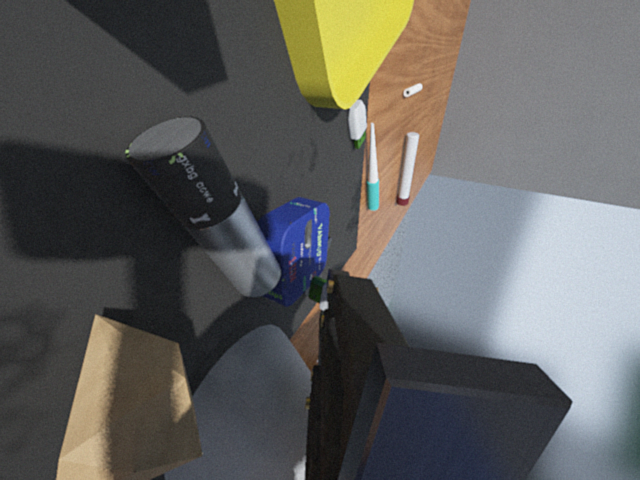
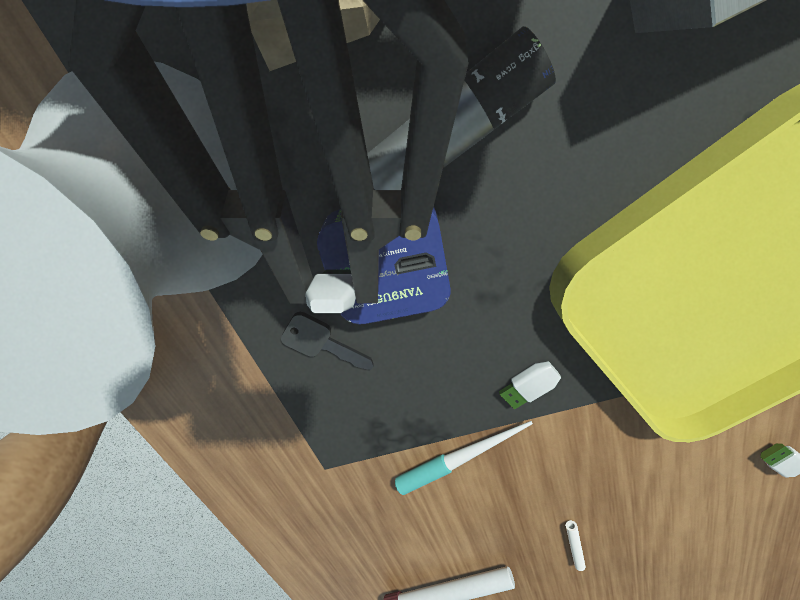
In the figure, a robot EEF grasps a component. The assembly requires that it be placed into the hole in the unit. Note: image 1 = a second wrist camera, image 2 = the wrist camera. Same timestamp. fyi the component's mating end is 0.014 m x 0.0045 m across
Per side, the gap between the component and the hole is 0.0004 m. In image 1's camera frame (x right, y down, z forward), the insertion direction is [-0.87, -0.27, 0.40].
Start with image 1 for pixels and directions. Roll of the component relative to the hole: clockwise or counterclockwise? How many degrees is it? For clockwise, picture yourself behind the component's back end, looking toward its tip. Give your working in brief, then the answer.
Across its tip, its midline runs from [309, 298] to [313, 276]
Matched to the hole, that would run from [311, 297] to [311, 277]
So it's rolled about 12° clockwise
Answer: clockwise, 12°

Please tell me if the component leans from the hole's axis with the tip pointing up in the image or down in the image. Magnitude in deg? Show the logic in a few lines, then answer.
Tip at [311, 287]
10 mm back along its center line: [326, 294]
If it were straight, that would be at [327, 293]
The difference has a component of 1.1 px down in the image
At about 1.87 px/mm, that's 1.1 / 1.87 = 0.6 mm
Its back end leans asin(0.6 / 10) = 3° that way, so its tip points up in the image
Answer: up, 3°

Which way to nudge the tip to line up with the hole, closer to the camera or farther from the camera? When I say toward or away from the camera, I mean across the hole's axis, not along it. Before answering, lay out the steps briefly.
Image 1: tip at [311, 287], hole at [308, 235]
Image 2: tip at [339, 274], hole at [414, 262]
Let g be the gap along the axis, d the offset away from image 1's camera, and s the offset downward in image 1
s ≈ 25.9 mm
In image 1 it looks 10.2 mm out along the axis: 0.9 g + 0.44 d - 0.05 s = 10.2
In image 2 it looks 1.6 mm out along the axis: 0.42 g + 0.77 d - 0.48 s = 1.6
Solving: g = 5.3 mm, d = 15.4 mm
Answer: closer

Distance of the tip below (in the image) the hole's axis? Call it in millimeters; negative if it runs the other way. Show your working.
Tip at [311, 287], hole at [308, 235]
Gap along the axis ≈ 5.1 mm
Pushed straight in, it lands at [303, 284]
Its miss has a component of 47.9 px down in the image
Scale that way ≈ 1.85 px/mm
Offset = 47.9 / 1.85 = 25.9 mm
Answer: 25.9

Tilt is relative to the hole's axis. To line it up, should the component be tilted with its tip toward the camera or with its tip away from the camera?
Tilt it 4° with its tip toward the camera.

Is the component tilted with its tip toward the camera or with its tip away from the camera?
It's tilted 4° with its tip away from the camera.
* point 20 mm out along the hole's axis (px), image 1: [343, 246]
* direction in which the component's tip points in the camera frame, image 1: [-0.82, -0.31, 0.48]
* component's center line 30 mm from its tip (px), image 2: [327, 305]
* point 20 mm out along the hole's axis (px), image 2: [416, 285]
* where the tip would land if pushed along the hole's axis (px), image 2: [340, 269]

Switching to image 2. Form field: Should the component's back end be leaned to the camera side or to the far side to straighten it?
The back end should be leaned 5° to the far side.

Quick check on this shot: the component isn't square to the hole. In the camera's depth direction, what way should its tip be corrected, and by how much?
Toward the camera, 5°
